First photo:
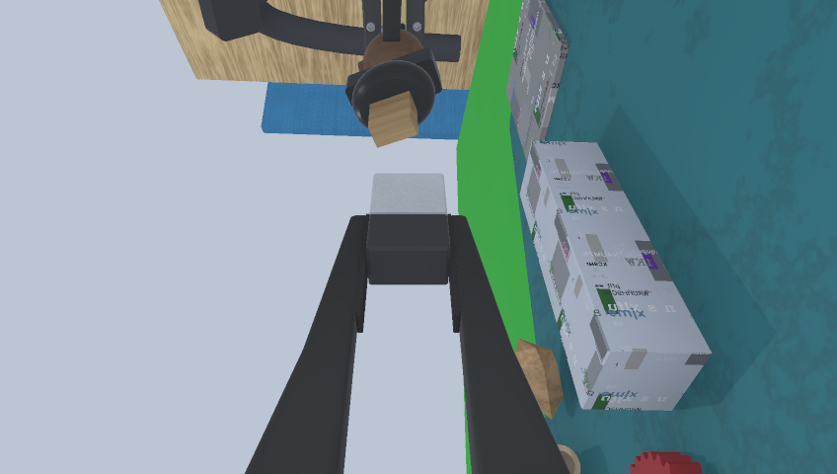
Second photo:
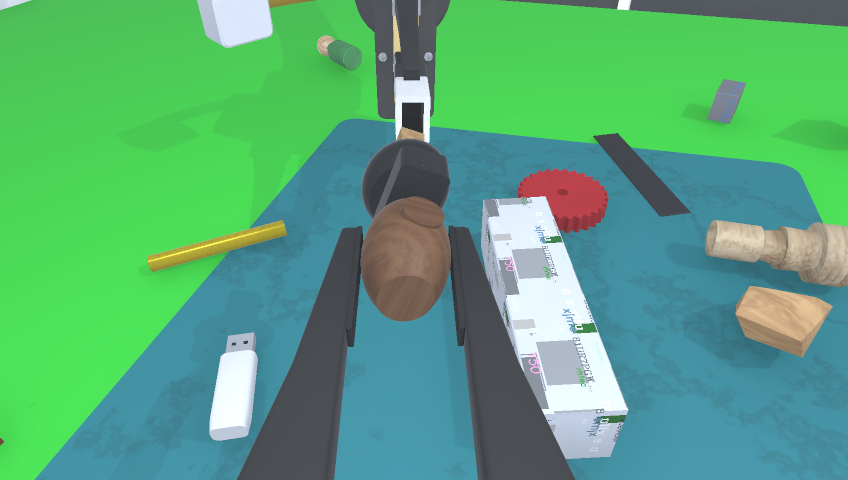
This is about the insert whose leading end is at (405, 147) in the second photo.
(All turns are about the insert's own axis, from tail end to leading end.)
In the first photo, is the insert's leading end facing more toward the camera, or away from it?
toward
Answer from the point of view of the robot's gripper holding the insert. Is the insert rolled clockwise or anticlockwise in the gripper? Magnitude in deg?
clockwise, 20°
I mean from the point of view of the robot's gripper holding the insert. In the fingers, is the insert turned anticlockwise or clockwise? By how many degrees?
clockwise, 20°
